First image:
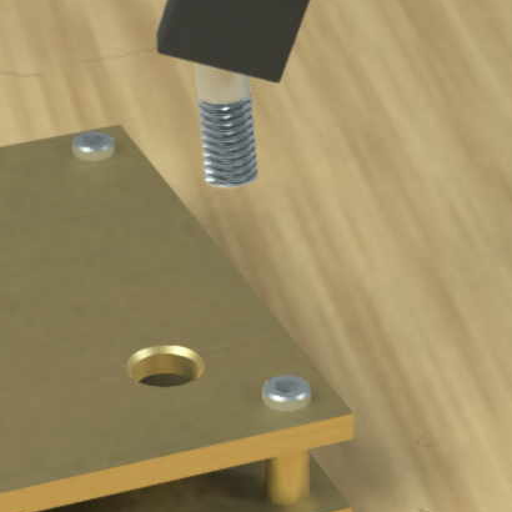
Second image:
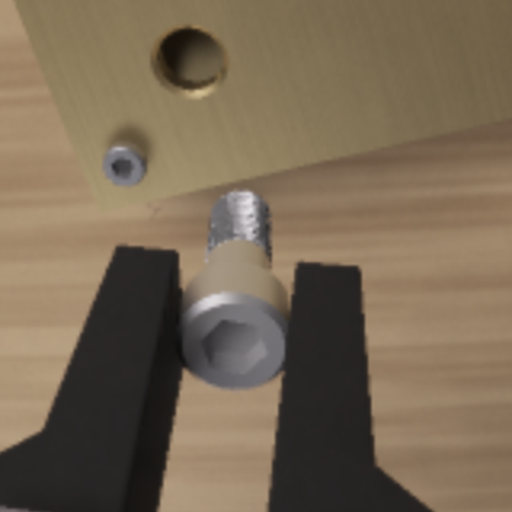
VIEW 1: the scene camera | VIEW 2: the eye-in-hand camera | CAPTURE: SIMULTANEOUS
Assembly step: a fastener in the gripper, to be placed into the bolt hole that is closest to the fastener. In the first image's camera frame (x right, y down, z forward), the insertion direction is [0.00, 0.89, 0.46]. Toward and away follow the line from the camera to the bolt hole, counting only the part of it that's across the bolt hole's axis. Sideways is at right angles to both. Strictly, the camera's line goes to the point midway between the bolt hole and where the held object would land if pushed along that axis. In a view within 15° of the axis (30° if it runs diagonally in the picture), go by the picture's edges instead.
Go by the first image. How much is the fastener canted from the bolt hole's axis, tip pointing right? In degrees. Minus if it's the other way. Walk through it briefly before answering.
Tip at (231, 179)
10 mm back along its center line: (224, 94)
If it were straight, that would be at (231, 97)
The difference has a component of 6.8 px left
At about 9.23 px/mm, that's 6.8 / 9.23 = 0.7 mm
Its back end leans asin(0.7 / 10) = 4° that way, so its tip points right
Answer: 4
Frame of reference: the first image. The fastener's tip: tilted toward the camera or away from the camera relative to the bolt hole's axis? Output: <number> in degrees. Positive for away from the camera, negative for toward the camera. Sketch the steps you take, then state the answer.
Tip at (231, 179)
10 mm back along its center line: (224, 94)
If it were straight, that would be at (231, 97)
The difference has a component of 4.0 px away from the camera
At about 4.18 px/mm, that's 4.0 / 4.18 = 1.0 mm
Its back end leans asin(1.0 / 10) = 6° that way, so its tip points toward the camera
Answer: -6
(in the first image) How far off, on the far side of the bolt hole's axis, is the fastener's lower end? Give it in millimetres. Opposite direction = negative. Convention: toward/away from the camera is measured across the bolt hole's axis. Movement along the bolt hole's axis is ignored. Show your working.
The first image: tip at (231, 179), bolt hole at (165, 366)
The second image: tip at (241, 216), bolt hole at (189, 61)
Let g be the gap along the axis, d the offset away from the first image's camera, and s the offset to the right in the first image
s ≈ 7.5 mm
In the first image it looks 20.3 mm out along the axis: 0.85 g + 0.53 d - 0.01 s = 20.3
In the second image it looks 10.6 mm across the axis (right is positive): 0.94 d + 0.35 s = 10.6
Solving: g = 18.7 mm, d = 8.5 mm
Answer: 8.5
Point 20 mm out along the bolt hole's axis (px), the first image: (162, 206)
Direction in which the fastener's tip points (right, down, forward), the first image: [0.07, 0.93, 0.37]
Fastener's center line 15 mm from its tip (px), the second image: (236, 296)
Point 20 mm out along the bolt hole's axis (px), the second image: (152, 144)
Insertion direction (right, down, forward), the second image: [0.00, -0.47, 0.88]
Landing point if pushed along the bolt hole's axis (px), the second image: (262, 131)
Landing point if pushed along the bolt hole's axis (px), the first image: (232, 325)
